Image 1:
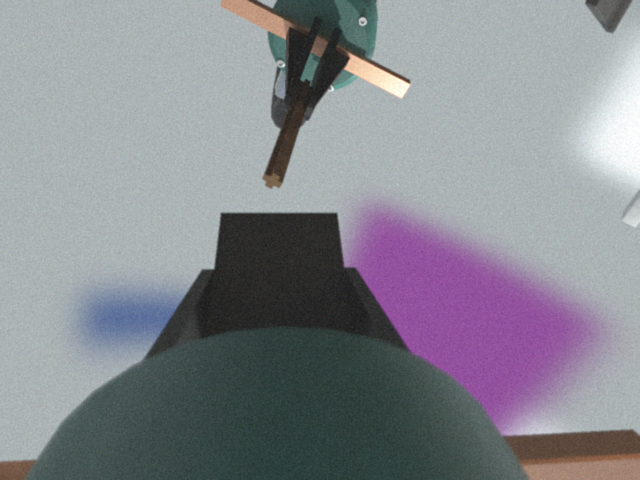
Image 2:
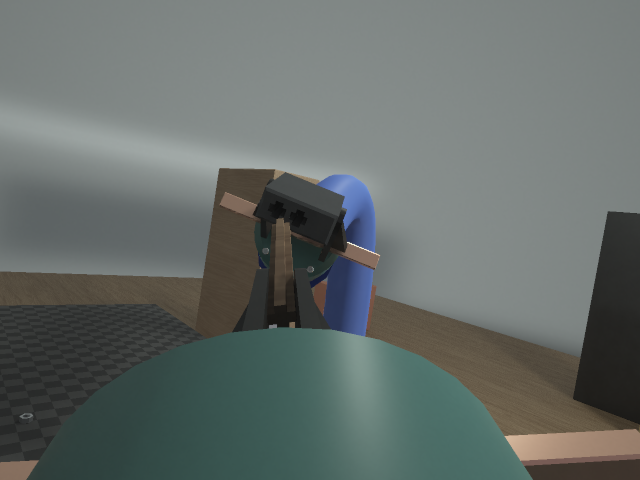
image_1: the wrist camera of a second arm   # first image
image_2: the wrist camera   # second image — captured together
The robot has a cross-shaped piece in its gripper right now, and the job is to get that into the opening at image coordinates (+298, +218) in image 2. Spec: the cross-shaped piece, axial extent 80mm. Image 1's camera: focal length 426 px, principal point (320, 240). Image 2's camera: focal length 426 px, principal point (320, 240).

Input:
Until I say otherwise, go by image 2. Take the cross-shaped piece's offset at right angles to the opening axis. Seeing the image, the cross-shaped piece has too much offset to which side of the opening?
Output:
The left

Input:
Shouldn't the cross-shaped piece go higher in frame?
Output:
No

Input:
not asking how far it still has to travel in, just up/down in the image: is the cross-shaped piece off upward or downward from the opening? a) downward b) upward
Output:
b

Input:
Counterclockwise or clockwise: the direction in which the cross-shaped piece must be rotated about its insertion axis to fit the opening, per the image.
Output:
clockwise

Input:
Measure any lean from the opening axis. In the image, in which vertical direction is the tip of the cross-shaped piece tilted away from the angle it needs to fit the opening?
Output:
Up

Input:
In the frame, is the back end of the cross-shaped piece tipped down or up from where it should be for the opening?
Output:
down

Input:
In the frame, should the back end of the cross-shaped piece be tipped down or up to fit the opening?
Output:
up

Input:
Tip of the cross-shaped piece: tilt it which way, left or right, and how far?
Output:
11.6° to the right

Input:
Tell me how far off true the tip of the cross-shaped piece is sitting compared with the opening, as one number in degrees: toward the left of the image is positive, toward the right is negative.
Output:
11.6°

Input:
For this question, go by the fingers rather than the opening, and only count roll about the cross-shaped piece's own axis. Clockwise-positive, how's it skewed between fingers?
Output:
-7.2°

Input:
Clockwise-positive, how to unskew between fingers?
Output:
+7.2°

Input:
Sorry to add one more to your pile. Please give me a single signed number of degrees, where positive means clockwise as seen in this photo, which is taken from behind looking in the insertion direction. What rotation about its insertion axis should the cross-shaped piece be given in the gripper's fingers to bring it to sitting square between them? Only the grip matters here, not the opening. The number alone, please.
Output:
7.2
